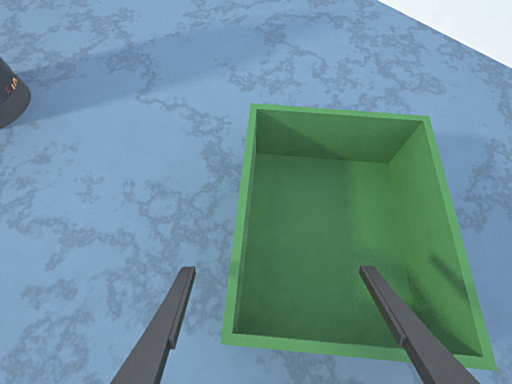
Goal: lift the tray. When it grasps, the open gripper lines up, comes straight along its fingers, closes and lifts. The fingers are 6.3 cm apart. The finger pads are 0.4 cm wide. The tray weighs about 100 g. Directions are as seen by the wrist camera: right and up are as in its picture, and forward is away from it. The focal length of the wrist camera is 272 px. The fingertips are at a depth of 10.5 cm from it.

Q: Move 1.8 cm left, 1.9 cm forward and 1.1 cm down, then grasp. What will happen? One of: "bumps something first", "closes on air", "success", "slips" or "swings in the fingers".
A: success
